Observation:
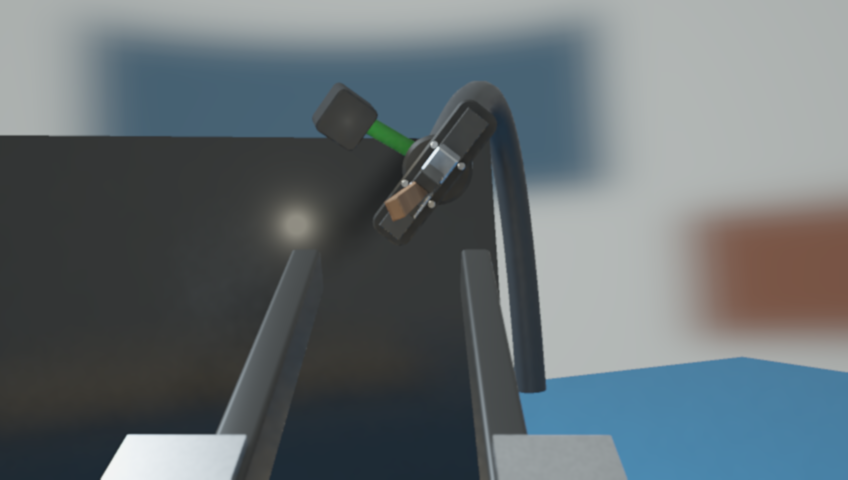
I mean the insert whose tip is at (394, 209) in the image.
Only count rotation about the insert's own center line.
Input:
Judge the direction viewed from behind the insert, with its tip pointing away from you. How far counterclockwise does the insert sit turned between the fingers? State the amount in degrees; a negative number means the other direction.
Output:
29

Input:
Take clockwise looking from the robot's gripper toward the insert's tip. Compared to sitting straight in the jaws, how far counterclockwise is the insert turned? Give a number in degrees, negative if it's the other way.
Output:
29
